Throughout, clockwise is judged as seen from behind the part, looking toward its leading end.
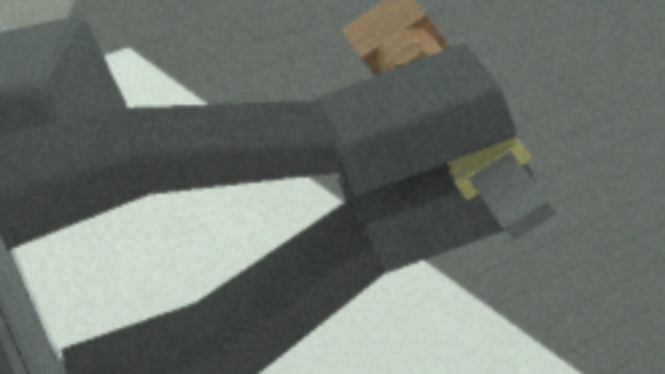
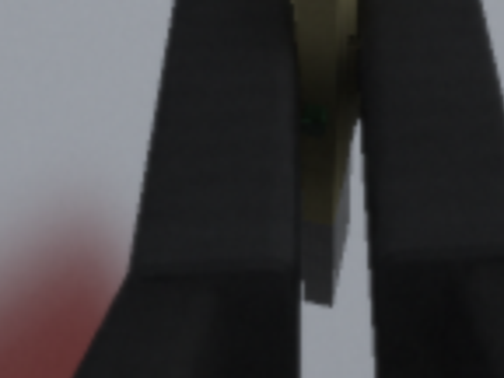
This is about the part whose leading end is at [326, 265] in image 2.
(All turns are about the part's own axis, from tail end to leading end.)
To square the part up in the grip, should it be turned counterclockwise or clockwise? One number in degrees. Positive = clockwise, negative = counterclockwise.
-14
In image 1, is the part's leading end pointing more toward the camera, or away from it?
toward
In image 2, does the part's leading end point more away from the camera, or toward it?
away
